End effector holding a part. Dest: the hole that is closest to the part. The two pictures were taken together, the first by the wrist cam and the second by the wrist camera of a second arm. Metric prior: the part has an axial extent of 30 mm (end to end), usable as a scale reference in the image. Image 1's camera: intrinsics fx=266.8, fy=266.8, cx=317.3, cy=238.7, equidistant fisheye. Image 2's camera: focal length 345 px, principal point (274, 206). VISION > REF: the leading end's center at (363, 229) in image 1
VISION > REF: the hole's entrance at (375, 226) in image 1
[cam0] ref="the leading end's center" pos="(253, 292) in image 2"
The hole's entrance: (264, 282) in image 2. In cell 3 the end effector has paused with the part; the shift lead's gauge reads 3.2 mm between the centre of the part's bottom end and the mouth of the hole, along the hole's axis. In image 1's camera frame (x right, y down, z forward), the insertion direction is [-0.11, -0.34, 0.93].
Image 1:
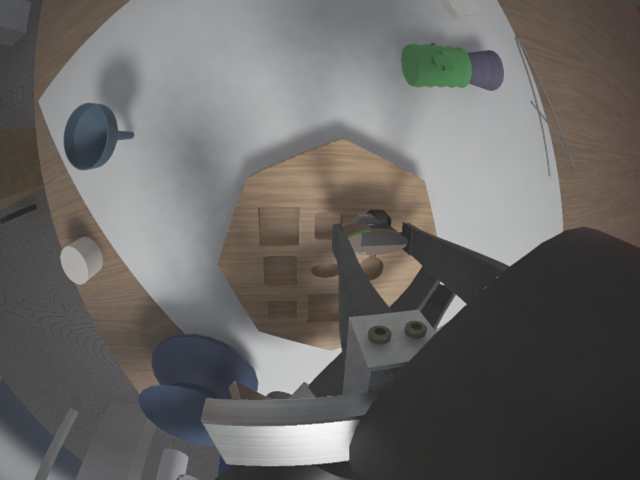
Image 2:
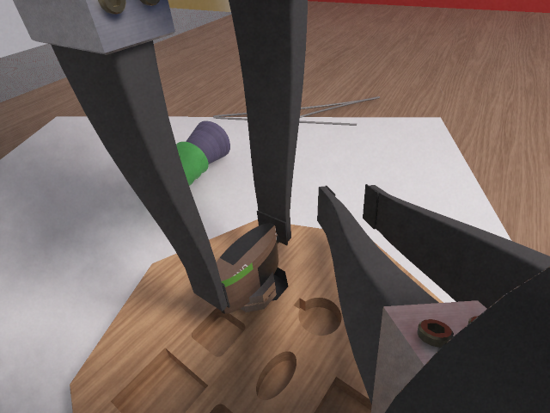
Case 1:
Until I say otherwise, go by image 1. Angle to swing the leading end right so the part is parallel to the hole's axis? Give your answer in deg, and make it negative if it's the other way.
0

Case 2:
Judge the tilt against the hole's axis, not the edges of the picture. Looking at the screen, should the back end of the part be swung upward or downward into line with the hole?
downward

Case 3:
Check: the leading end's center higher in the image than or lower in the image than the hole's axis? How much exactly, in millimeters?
Lower, 1.0 mm

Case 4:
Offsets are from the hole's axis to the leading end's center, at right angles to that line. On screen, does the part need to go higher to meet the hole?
Yes
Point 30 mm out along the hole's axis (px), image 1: (390, 240)
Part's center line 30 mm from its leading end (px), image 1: (376, 243)
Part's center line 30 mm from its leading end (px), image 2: (245, 250)
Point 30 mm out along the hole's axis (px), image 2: (259, 241)
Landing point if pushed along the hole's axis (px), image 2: (253, 296)
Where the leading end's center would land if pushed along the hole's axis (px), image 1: (361, 227)

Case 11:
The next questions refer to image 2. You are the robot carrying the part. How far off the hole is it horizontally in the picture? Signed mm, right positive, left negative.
-6.2 mm

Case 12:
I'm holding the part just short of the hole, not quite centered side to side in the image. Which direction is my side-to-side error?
Leftward.
